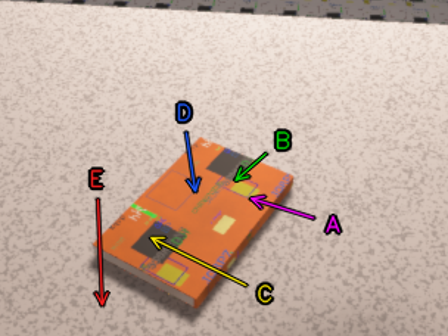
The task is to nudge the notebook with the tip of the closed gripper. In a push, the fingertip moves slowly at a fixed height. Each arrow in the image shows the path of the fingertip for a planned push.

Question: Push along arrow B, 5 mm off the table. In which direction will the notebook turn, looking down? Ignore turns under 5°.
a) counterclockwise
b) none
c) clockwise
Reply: b
